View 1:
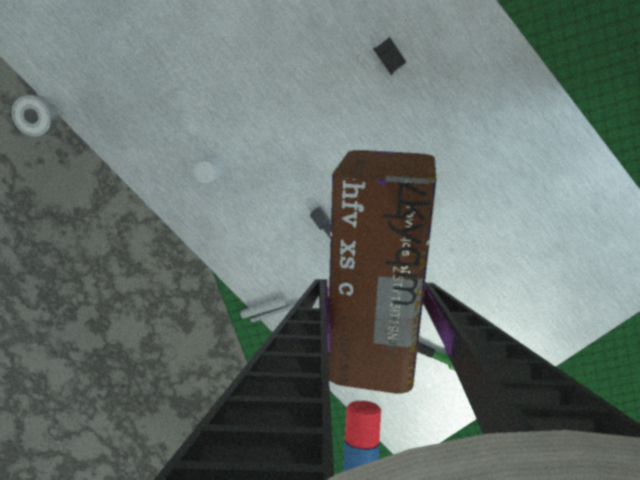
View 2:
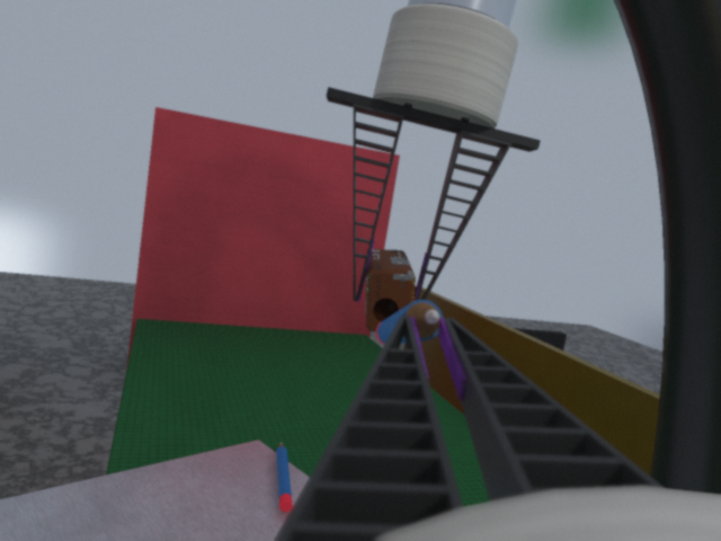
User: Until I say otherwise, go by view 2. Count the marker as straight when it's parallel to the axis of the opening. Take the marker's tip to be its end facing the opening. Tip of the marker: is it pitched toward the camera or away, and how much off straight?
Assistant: Away, 20°

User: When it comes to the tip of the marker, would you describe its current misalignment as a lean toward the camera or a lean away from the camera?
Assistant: Away

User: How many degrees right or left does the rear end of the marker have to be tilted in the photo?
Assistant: 6° left.

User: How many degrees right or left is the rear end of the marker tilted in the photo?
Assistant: 6° right.

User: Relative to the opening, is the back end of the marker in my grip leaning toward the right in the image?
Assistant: Yes

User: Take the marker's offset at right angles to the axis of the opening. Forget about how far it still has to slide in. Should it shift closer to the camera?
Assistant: Yes

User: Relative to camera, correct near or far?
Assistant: Near

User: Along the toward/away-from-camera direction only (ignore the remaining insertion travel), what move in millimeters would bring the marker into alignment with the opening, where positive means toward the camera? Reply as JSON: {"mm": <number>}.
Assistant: {"mm": 4}

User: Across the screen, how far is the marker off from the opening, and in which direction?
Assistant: 1 mm to the left

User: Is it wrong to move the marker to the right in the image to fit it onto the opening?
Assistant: No
